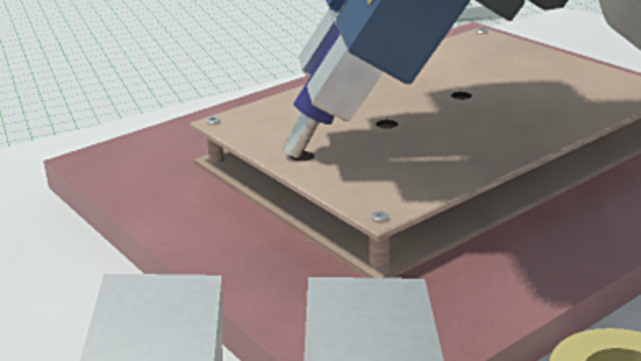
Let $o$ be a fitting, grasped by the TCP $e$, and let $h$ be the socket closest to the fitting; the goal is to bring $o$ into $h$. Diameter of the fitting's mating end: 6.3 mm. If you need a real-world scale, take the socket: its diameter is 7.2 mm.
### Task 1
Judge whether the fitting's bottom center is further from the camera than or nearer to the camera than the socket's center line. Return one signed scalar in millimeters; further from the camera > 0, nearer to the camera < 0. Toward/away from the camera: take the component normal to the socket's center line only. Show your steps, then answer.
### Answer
Bottom at (291, 152), socket at (302, 156)
Gap along the axis ≈ 1.6 mm
Pushed straight in, it lands at (291, 157)
Its miss has a component of 0.6 px nearer to the camera
Scale that way ≈ 1.52 px/mm
Offset = 0.6 / 1.52 = 0.4 mm
Answer: -0.4
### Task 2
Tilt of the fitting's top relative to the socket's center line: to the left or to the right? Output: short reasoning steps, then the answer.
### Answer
Bottom at (291, 152)
10 mm back along its center line: (307, 123)
If it were straight, that would be at (289, 121)
The difference has a component of 17.0 px to the right
At about 3.44 px/mm, that's 17.0 / 3.44 = 4.9 mm
Its top leans asin(4.9 / 10) = 29° that way, so its bottom points to the left
Answer: Right
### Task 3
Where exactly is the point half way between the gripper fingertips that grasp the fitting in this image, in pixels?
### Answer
(320, 90)
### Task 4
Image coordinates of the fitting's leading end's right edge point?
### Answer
(300, 156)
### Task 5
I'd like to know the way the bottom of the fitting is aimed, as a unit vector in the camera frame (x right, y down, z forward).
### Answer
[-0.46, 0.82, 0.34]
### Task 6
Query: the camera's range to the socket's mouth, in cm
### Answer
26.0 cm
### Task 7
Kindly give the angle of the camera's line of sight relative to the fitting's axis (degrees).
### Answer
72
